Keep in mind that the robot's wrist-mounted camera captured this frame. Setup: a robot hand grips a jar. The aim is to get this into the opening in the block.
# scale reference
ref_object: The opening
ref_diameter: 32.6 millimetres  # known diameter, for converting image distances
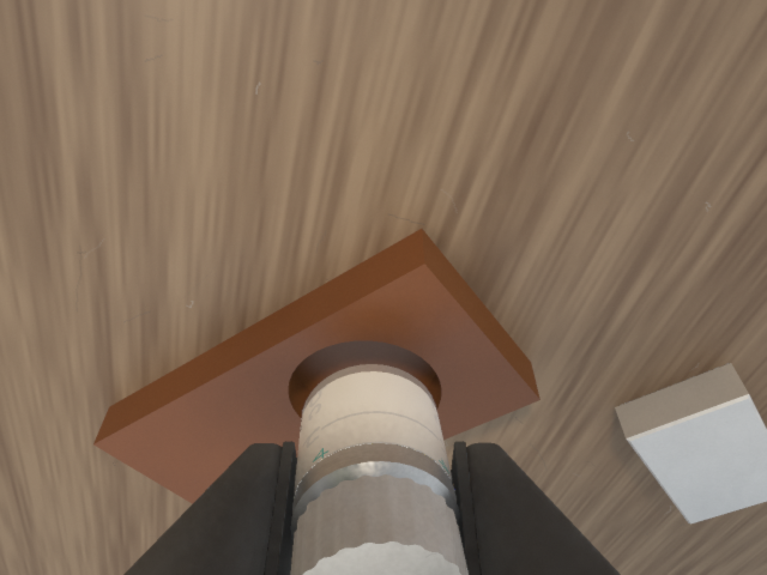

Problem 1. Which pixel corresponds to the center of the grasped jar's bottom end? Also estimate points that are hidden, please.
[369, 415]
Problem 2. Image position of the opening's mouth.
[365, 395]
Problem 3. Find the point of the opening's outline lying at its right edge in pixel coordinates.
[441, 396]
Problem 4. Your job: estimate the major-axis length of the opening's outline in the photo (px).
153 px
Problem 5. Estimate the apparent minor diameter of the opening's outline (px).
100 px
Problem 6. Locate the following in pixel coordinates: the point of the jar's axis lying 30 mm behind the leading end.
[376, 537]
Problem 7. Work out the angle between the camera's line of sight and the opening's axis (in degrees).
50 deg
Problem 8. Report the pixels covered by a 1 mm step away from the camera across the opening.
3.1
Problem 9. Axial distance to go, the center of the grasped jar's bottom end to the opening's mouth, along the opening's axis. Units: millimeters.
11 mm
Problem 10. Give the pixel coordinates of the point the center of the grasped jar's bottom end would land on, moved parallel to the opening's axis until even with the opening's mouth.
[370, 374]
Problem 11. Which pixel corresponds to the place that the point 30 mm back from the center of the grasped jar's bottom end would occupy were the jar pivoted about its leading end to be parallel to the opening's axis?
[365, 569]
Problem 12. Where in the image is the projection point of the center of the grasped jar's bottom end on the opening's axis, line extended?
[363, 436]
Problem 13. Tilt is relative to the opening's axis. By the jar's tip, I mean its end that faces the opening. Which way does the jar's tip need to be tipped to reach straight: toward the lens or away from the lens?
Toward the lens, by 15°.
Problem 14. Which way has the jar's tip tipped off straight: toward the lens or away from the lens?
Away from the lens, by 15°.
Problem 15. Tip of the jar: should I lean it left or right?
Right.
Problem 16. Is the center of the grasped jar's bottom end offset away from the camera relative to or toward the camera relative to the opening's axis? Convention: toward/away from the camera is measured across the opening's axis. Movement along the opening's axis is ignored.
Toward
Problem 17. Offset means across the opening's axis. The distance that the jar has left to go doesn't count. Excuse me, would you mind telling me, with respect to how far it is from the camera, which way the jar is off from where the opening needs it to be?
Too near the camera
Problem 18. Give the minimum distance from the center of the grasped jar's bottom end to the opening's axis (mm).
6 mm
